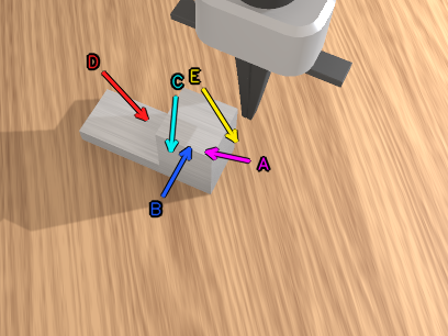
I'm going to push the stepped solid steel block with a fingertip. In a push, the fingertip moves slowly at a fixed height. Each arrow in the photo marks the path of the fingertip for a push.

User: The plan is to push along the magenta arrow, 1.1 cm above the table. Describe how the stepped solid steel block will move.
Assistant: It slides along with almost no turn.

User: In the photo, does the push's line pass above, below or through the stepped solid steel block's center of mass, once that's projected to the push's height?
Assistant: Through it

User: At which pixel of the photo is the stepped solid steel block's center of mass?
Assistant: (179, 138)

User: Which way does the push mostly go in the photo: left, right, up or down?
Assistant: left

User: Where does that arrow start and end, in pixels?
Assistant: From (248, 160) to (207, 151)
